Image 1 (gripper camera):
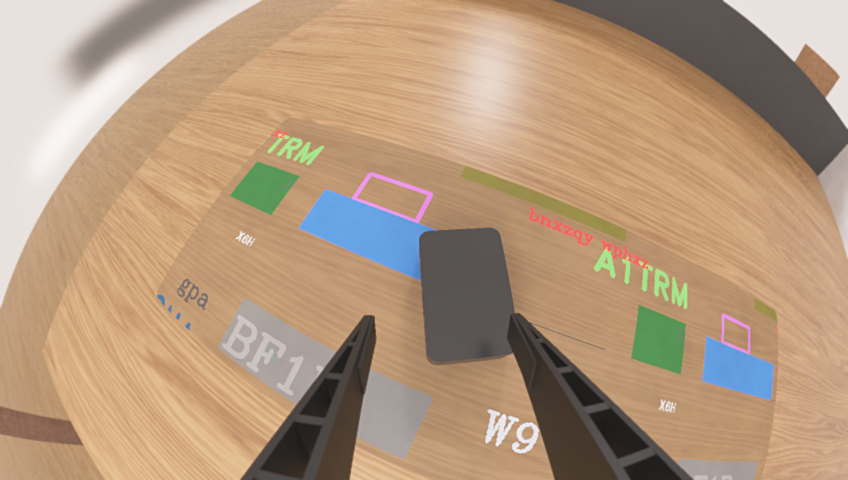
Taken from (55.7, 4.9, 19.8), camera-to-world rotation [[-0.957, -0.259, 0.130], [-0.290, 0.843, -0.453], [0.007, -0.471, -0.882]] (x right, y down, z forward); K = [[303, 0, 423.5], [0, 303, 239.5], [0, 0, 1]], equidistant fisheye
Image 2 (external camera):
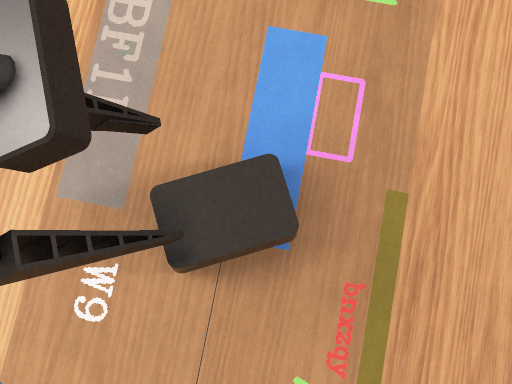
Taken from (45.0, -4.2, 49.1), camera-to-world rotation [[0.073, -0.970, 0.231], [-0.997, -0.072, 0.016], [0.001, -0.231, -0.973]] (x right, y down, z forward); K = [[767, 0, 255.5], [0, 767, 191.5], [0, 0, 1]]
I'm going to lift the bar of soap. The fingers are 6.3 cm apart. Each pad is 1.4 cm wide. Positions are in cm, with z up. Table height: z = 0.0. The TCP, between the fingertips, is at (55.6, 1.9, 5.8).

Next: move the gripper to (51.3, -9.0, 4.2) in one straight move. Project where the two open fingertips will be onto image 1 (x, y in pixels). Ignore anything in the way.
(499, 190) and (582, 194)

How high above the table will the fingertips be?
4.2 cm

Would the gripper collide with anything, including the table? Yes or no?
No
